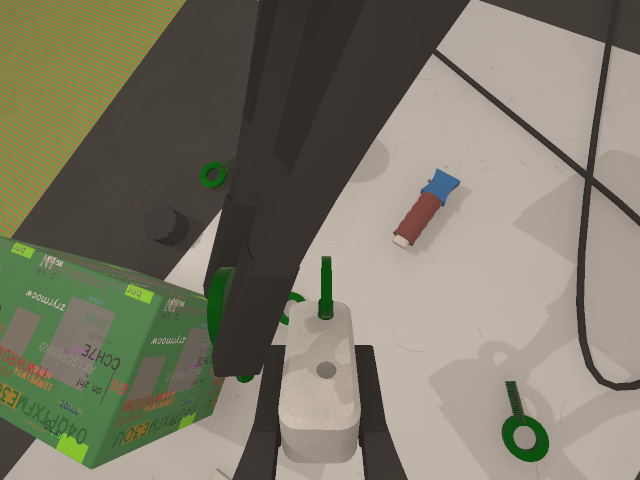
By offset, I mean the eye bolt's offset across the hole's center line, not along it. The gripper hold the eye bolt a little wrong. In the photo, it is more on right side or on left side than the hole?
Left side
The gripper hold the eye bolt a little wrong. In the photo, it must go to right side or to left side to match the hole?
Right side
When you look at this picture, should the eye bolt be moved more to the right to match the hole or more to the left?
right
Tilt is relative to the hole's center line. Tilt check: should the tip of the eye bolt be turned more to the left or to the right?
left
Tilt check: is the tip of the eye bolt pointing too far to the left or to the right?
right
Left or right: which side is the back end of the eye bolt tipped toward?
Left
